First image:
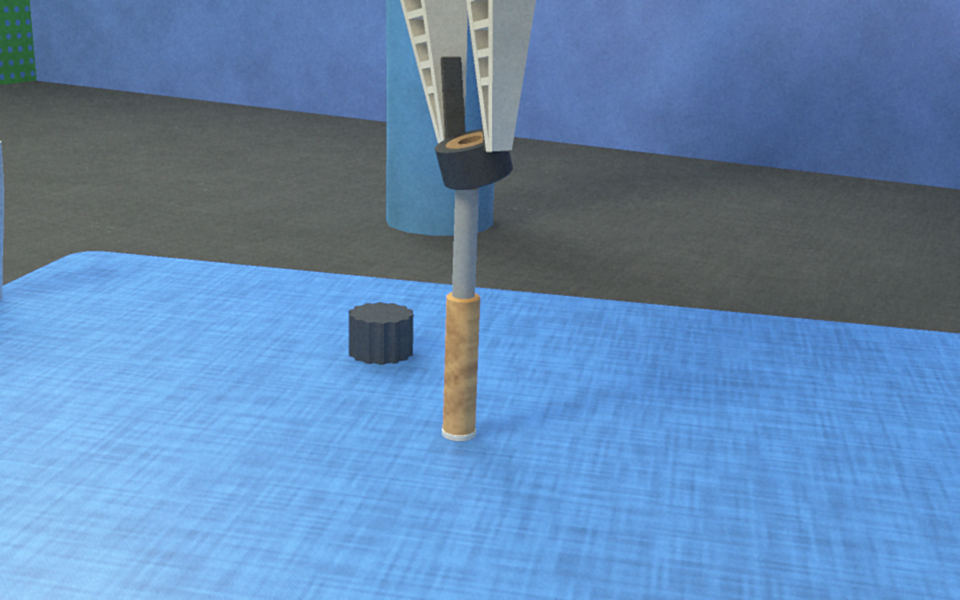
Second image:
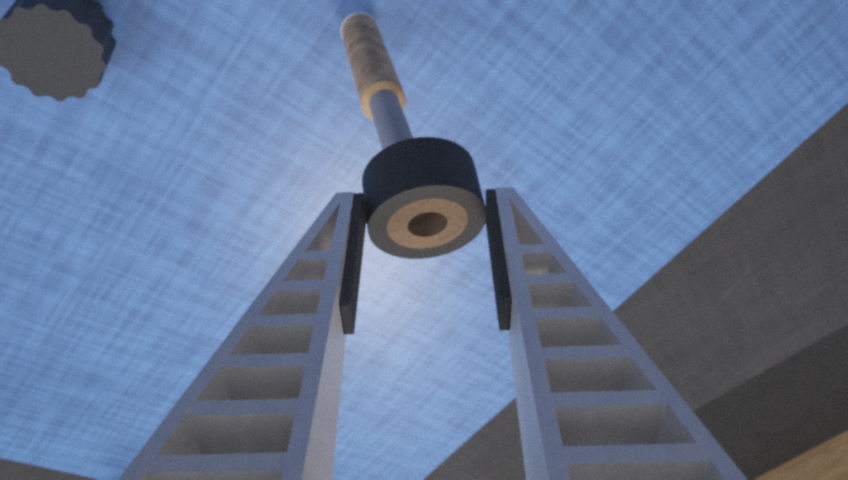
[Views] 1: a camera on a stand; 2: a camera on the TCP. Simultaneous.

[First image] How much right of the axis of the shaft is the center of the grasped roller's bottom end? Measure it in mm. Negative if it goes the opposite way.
4.4

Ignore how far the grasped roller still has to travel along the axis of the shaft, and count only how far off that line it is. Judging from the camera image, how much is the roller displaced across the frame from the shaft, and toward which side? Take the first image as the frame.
4.4 mm toward the right

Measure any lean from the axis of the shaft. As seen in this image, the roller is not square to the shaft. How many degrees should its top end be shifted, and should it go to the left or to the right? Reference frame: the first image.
16 degrees, to the right

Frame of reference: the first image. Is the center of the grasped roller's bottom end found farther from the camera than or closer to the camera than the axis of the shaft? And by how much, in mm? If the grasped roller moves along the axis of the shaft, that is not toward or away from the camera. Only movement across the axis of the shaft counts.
0.9 mm farther

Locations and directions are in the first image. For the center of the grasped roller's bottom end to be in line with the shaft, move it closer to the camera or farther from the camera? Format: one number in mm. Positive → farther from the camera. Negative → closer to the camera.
-0.9

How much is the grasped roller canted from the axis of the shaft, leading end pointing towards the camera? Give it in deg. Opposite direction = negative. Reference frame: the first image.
-5

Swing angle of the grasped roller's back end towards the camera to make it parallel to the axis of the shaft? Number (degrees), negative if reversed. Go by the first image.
-5
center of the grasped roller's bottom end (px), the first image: (478, 177)
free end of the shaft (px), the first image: (467, 187)
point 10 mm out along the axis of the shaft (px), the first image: (468, 162)
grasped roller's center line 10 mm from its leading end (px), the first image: (472, 153)
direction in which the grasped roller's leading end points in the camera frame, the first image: [0.23, 0.89, 0.38]
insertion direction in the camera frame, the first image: [-0.04, 0.95, 0.31]
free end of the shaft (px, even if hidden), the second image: (410, 181)
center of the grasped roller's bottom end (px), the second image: (418, 175)
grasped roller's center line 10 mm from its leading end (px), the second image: (424, 206)
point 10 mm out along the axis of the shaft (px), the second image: (418, 204)
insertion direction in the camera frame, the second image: [-0.20, -0.61, 0.77]
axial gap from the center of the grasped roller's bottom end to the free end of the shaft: 4.0 mm
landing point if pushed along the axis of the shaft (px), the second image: (415, 166)
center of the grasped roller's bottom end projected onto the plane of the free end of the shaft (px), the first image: (478, 187)
